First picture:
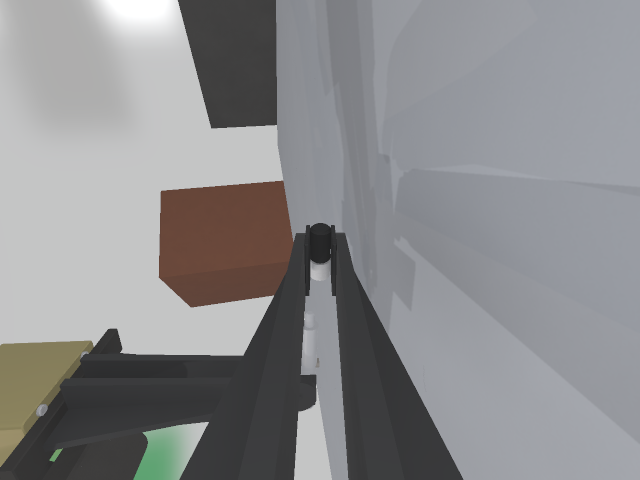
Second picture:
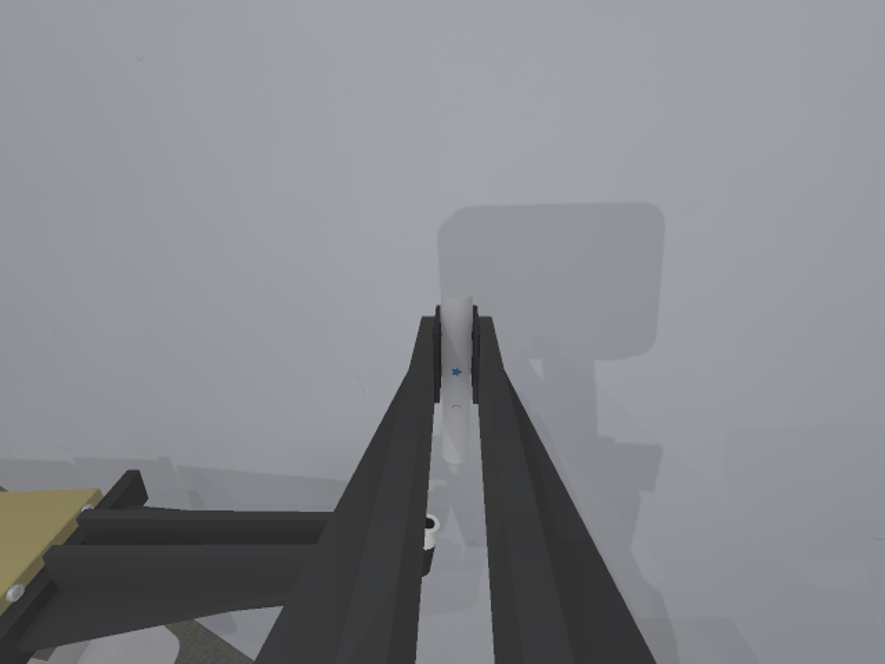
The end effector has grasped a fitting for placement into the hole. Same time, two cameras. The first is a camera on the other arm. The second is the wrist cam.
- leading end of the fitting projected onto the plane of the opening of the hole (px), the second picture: (442, 534)
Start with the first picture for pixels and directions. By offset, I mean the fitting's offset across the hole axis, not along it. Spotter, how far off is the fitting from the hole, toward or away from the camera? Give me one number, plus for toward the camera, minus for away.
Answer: -5.1 mm
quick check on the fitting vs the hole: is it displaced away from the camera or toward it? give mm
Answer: away from the camera, 5.1 mm
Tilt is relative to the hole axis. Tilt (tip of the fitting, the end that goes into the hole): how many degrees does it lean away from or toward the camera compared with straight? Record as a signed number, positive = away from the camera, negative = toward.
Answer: 10°
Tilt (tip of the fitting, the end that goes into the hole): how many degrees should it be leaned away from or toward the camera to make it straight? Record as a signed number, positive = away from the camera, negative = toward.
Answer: -10°
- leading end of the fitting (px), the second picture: (455, 471)
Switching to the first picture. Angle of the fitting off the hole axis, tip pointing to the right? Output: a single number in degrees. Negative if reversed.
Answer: 1
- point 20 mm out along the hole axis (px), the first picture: (318, 307)
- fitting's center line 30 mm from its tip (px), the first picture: (308, 358)
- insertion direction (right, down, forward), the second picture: [-0.16, 0.90, 0.40]
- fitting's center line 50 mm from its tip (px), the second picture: (456, 336)
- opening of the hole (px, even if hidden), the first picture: (319, 274)
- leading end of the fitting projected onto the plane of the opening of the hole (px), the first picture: (309, 267)
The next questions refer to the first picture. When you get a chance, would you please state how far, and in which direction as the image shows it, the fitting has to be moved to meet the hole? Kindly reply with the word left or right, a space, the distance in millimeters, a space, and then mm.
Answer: right 4.4 mm
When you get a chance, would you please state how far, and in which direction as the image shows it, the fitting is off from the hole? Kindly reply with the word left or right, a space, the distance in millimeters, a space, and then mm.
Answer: left 4.4 mm
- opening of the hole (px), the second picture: (427, 523)
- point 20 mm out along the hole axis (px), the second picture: (436, 481)
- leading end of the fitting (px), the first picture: (309, 312)
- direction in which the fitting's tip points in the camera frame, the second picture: [0.01, 0.90, 0.43]
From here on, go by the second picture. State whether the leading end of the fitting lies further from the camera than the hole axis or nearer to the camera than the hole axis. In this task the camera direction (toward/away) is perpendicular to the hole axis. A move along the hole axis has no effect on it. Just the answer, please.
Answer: nearer
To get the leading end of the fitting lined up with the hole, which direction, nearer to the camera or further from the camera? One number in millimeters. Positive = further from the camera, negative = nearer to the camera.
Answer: 3.2
